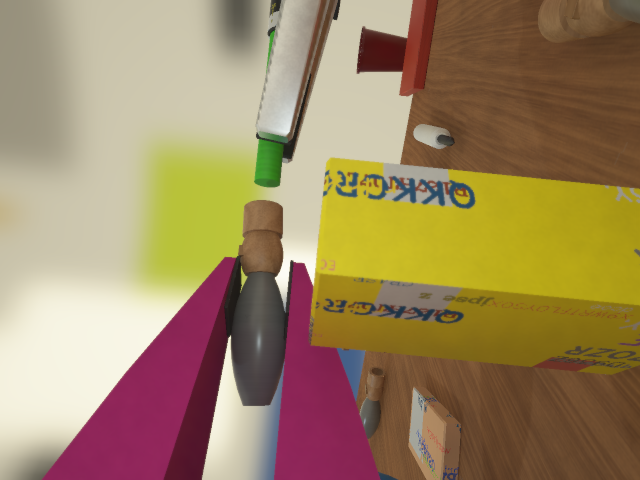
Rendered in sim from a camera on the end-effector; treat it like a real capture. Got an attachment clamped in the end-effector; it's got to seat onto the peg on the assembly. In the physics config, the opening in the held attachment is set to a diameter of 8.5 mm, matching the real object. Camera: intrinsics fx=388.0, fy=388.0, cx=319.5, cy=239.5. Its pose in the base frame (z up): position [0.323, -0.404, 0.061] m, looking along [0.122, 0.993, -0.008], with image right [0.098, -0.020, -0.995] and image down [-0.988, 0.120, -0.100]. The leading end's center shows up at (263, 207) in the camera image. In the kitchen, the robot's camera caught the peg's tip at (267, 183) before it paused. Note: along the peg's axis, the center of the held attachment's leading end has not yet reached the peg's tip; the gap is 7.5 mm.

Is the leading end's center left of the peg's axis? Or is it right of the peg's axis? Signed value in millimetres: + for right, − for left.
-0.3
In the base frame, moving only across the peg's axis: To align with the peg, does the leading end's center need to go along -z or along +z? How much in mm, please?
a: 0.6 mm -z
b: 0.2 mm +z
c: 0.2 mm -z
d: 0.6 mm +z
a
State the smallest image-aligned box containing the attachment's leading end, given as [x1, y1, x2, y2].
[244, 199, 283, 215]
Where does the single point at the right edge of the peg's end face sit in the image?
(280, 184)
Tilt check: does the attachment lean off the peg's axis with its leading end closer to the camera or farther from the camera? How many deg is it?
Farther, 8°
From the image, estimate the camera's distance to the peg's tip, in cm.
12.5 cm
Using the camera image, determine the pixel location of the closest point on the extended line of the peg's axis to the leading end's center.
(264, 205)
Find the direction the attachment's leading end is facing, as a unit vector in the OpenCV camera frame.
[-0.01, -0.95, 0.32]
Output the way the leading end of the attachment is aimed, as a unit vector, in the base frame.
[0.97, 0.21, 0.11]
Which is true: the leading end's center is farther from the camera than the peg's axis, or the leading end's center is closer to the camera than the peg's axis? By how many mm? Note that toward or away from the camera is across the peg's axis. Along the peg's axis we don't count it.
Farther, 2.5 mm
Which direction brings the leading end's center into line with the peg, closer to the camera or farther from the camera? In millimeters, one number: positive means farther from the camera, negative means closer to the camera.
-2.5
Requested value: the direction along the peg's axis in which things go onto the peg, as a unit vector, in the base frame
[1.00, 0.09, 0.03]
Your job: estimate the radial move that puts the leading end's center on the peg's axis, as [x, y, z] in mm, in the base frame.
[0.2, -2.4, -0.6]
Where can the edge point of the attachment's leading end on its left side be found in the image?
(244, 206)
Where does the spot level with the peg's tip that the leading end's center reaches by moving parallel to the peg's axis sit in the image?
(266, 185)
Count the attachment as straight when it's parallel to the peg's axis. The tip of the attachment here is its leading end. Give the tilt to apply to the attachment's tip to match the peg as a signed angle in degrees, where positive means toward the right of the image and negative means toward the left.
+3°
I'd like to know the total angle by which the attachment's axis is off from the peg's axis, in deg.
8°
